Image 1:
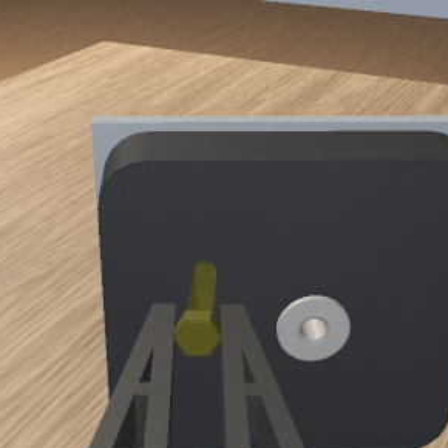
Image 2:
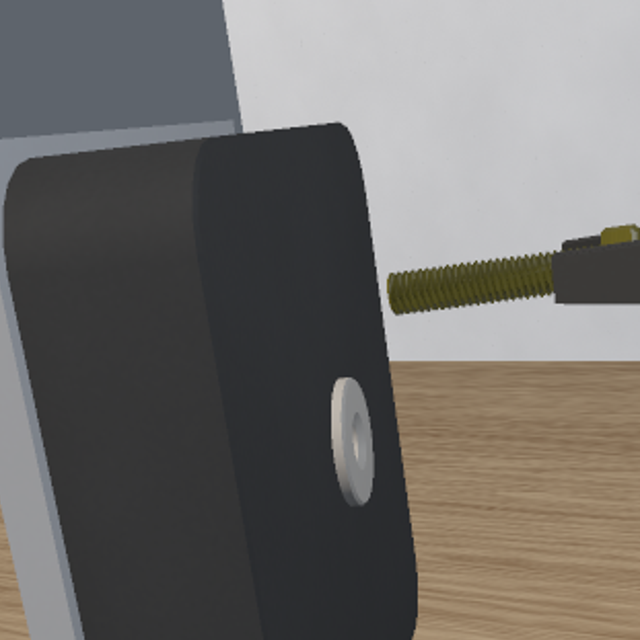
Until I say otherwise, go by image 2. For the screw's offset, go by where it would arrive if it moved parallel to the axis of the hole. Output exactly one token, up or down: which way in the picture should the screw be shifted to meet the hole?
down

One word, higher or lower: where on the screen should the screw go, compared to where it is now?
lower

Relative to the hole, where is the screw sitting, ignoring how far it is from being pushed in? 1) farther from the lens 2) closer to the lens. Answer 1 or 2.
2

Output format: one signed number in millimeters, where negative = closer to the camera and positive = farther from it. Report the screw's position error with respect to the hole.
-30.3

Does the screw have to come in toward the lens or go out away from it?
out

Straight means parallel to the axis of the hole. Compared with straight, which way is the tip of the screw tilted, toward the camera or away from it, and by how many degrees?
Away from the camera, 5°
